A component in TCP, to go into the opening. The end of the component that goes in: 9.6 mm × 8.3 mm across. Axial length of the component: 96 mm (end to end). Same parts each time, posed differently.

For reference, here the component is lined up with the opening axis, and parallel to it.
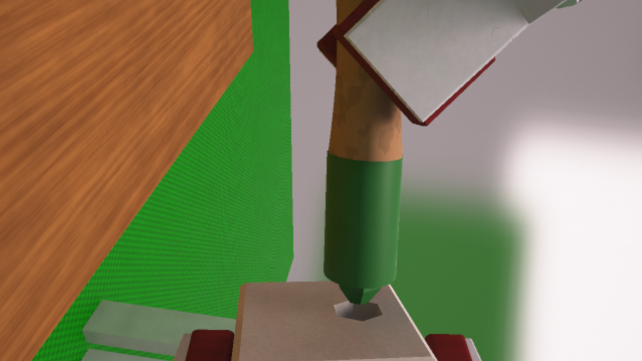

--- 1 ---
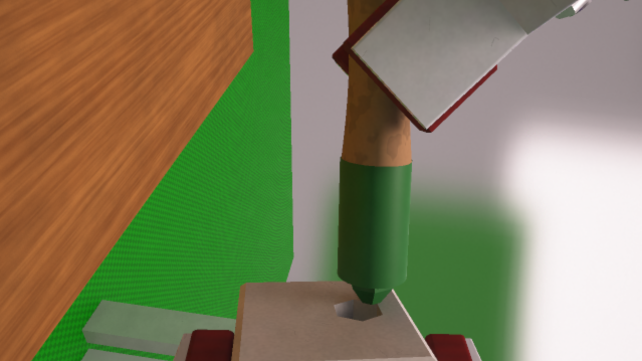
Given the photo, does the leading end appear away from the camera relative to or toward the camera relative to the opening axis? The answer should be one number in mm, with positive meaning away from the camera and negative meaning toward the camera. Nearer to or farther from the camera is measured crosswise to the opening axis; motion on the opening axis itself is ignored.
4.1
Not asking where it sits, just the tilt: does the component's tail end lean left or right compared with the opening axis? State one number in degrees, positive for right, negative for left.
-1
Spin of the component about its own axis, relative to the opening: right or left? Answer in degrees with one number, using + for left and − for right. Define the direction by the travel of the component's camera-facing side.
3
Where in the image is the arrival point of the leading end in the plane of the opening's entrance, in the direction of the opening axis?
(370, 302)

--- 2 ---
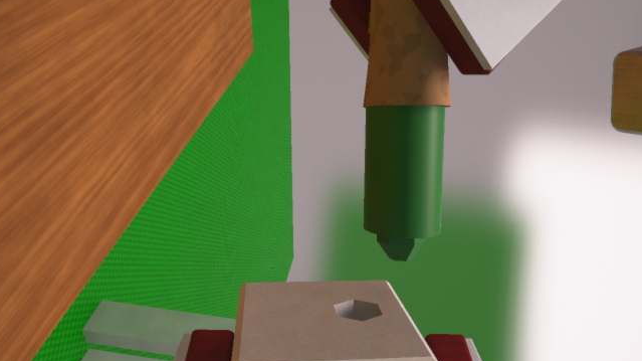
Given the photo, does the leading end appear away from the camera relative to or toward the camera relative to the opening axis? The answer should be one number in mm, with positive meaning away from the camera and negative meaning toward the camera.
1.4
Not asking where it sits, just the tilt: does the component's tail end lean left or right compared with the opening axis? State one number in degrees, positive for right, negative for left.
-1
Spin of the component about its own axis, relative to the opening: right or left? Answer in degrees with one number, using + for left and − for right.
-17
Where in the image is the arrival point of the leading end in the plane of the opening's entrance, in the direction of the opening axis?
(397, 309)

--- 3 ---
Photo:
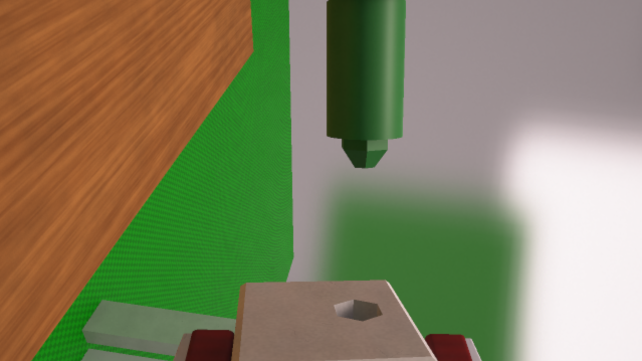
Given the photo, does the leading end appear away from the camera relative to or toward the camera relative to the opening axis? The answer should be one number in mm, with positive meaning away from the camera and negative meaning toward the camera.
0.0
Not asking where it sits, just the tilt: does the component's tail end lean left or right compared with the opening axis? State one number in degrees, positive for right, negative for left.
-2
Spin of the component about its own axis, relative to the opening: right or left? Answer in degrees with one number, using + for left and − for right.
4
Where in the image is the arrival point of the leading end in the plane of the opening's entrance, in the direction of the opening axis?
(357, 309)

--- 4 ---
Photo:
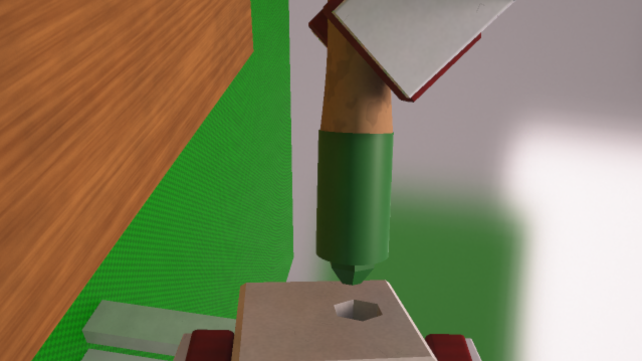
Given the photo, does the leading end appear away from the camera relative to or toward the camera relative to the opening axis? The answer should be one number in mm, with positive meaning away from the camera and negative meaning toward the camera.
-0.4
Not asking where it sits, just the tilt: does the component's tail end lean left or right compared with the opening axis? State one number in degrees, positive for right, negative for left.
0
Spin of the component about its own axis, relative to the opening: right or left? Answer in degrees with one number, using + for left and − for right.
2
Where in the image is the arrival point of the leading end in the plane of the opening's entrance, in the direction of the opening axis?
(349, 310)
